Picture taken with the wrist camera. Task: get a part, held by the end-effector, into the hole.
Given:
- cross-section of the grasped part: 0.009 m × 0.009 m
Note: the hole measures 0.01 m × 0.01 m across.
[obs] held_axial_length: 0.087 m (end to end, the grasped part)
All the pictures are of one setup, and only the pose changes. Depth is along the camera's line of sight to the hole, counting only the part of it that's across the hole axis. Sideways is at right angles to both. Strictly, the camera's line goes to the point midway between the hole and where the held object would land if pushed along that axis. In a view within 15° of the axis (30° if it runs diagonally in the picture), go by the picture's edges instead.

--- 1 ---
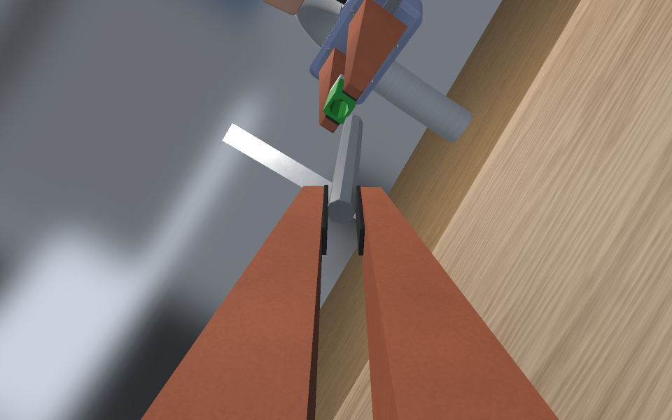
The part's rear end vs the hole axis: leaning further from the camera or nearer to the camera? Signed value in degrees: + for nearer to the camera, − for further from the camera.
0
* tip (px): [353, 123]
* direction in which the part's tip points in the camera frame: [0.08, -0.51, 0.86]

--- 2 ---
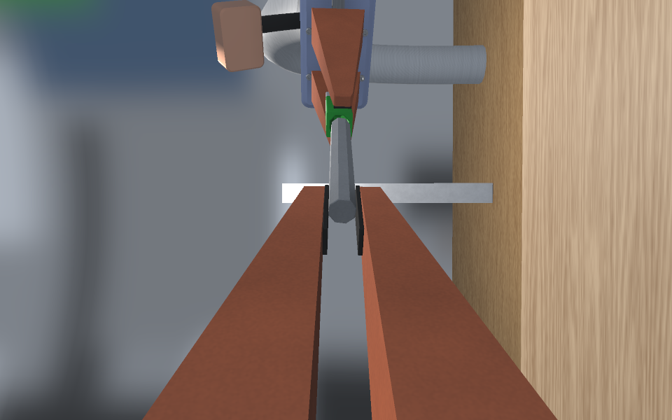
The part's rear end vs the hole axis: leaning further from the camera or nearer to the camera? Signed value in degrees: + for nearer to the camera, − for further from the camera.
0
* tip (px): [340, 126]
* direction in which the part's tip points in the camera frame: [0.00, -0.49, 0.87]

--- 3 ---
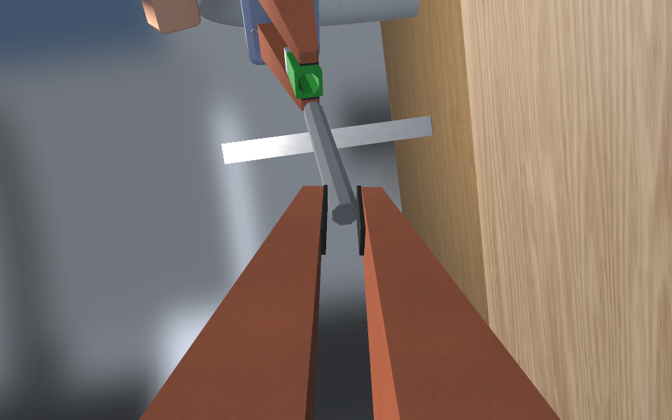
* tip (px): [312, 110]
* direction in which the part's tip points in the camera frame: [-0.17, -0.58, 0.80]

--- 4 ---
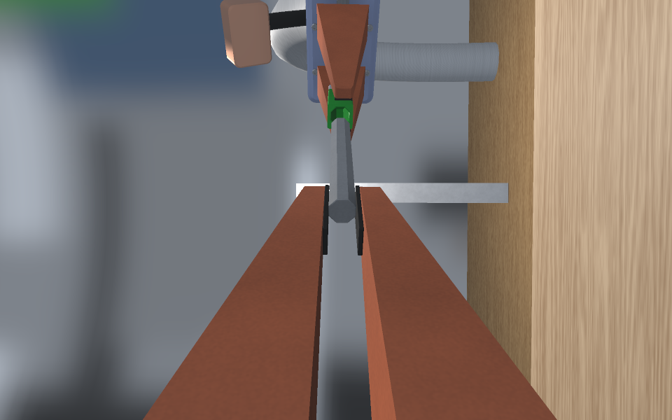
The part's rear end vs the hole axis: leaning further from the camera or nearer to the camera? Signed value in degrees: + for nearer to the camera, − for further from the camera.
0
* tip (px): [340, 126]
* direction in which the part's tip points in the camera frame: [0.00, -0.49, 0.87]
